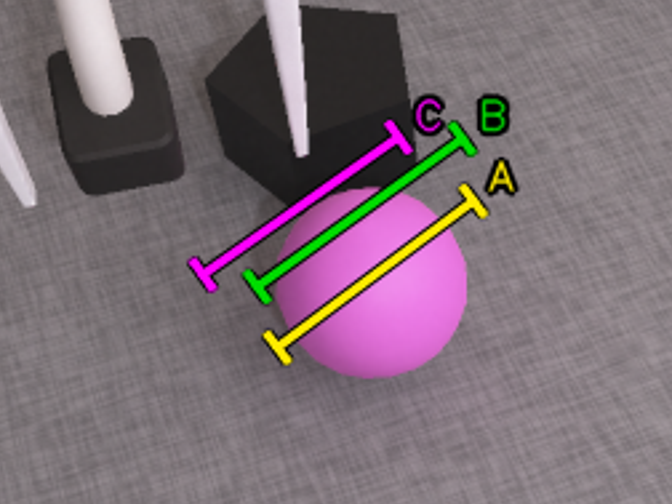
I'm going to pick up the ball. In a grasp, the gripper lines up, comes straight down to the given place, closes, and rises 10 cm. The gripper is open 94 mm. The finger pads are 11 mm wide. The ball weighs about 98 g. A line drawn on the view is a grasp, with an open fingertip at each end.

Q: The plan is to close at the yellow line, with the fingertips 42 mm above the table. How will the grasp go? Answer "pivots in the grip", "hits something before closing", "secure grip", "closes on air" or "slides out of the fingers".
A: secure grip
